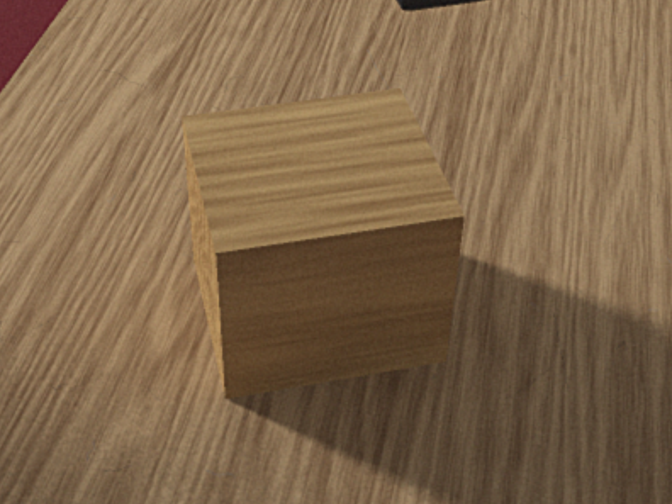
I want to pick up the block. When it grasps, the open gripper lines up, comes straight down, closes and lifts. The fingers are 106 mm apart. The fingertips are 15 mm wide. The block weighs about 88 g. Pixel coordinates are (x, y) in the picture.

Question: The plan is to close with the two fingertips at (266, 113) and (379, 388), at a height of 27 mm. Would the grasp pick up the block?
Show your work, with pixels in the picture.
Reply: Way in: clear.
The fingers overlap it by 23 mm from their tips.
Width at the pads: 52 mm
Once gripped, the pads press on it head-on.
Weight: about 88 g
Center of mass: (314, 239), 1 mm horizontally from the middle of where it's gripped
The pads can hold that.
Answer: Yes.
